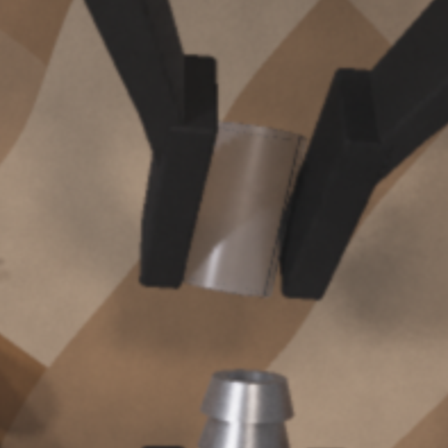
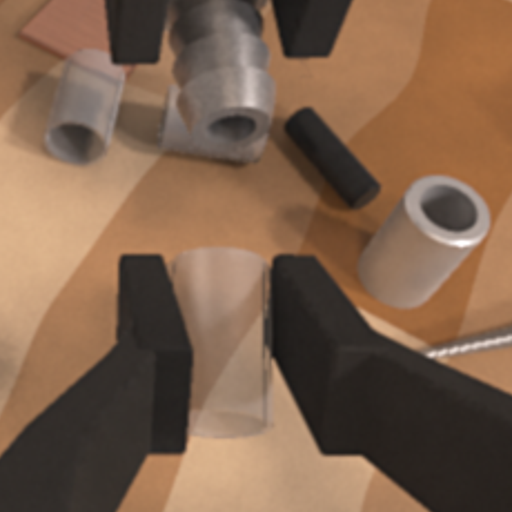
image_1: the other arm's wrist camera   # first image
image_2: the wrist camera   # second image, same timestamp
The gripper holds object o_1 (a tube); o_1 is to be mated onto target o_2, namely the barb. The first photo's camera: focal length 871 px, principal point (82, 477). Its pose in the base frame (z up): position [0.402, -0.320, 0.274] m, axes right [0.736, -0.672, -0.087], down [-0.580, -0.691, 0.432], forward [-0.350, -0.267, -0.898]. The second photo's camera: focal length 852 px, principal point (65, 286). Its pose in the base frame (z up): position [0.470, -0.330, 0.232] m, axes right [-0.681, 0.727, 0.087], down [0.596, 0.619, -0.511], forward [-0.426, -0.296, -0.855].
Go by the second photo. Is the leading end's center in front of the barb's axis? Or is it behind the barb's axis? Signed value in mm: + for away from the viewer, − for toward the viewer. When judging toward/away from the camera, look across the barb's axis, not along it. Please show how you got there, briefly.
The second photo: leading end at (218, 268), barb at (230, 129)
The first photo: leading end at (223, 287), barb at (249, 376)
Let g be the gap along the axis, d the offset away from the second photo's camera, and s the offset to the right in the second photo
s ≈ -5.4 mm
In the second photo it looks 23.8 mm out along the axis: 0.85 g + 0.53 d + 0.01 s = 23.8
In the first photo it looks 16.6 mm out along the axis: 0.98 g + 0.18 d - 0.08 s = 16.6
Solving: g = 11.7 mm, d = 26.3 mm
=> 26.3
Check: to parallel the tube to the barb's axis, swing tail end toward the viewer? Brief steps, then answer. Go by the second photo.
Leading end at (218, 268)
20 mm back along its center line: (216, 375)
If it were straight, that would be at (233, 375)
The difference has a component of 1.2 px toward the viewer
At about 1.68 px/mm, that's 1.2 / 1.68 = 0.7 mm
Its tail end leans asin(0.7 / 20) = 2° that way, so its leading end points away from the viewer
=> No
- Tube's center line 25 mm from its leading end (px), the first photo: (252, 150)
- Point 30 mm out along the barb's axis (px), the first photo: (265, 187)
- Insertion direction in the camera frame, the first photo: [-0.02, 0.95, 0.32]
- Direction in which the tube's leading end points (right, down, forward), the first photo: [-0.16, 0.94, 0.31]
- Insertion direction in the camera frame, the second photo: [-0.06, -0.92, 0.39]
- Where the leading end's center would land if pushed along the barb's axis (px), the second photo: (209, 210)
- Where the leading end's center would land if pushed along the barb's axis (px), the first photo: (219, 348)
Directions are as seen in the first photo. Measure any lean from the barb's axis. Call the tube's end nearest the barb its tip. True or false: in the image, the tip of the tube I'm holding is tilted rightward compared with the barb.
False
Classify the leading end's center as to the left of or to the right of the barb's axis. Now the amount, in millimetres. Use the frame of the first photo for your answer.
Left, 5.8 mm
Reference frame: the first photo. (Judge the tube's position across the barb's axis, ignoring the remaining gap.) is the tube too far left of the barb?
yes
